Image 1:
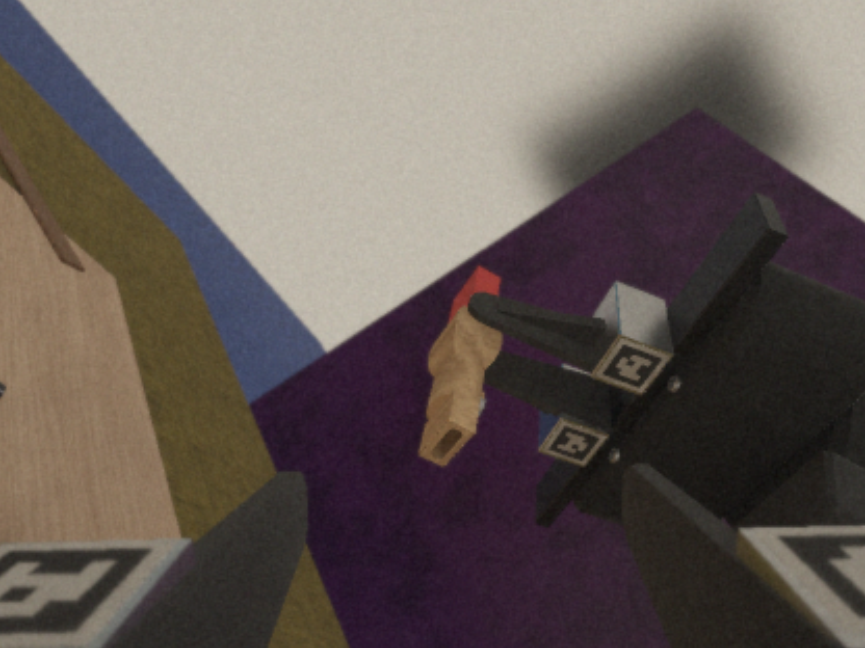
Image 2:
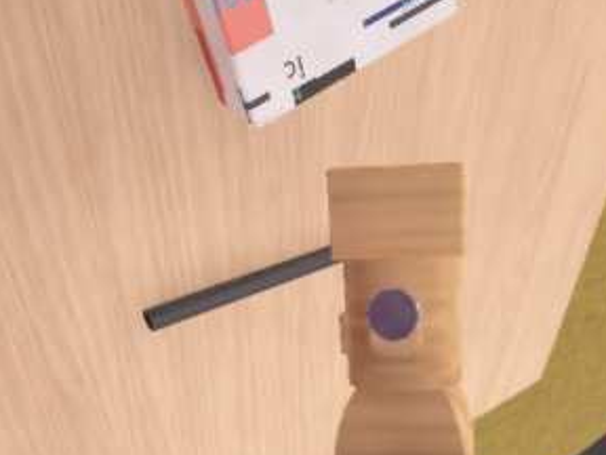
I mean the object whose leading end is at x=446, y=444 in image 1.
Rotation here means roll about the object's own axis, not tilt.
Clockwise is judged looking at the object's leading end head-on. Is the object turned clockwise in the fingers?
Yes
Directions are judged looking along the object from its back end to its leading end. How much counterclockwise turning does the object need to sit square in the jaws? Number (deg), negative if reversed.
-10
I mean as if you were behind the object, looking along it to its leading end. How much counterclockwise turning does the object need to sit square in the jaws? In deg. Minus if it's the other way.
-10
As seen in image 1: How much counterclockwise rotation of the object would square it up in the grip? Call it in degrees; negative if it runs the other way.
10
